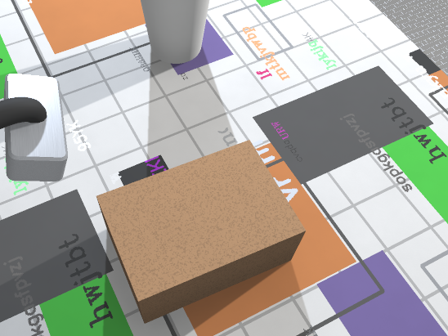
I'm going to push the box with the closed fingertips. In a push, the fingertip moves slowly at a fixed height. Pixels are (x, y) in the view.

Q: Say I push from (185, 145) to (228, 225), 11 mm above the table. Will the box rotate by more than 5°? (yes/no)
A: yes
